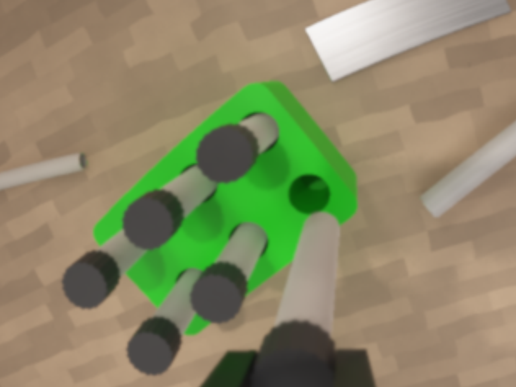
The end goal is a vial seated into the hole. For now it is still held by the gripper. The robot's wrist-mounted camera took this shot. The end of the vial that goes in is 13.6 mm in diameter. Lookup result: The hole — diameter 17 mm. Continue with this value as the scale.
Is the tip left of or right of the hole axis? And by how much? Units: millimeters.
5.8 mm right
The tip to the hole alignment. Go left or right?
Left
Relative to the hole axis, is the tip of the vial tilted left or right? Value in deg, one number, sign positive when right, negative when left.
-0.1
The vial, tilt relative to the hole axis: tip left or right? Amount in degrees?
0.1 deg left
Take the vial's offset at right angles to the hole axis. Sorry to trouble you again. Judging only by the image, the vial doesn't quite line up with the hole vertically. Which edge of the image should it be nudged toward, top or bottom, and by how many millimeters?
Top, 9.7 mm
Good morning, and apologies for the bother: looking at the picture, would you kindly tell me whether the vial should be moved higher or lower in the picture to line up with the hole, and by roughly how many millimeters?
Higher, by 9.7 mm
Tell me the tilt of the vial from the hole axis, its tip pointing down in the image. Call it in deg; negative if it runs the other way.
0.0
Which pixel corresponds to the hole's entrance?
(309, 194)
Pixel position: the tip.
(321, 228)
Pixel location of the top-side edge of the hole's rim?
(308, 173)
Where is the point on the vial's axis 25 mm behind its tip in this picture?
(317, 248)
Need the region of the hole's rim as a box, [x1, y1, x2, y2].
[288, 173, 330, 214]
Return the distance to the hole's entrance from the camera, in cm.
23.1 cm
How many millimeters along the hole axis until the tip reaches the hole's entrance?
Can't tell exactly when looking along the axis: about 0 to 21 mm. A side view would help.
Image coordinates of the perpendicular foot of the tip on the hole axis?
(305, 204)
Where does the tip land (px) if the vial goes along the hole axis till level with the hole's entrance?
(323, 217)
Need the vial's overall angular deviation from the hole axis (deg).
0.1
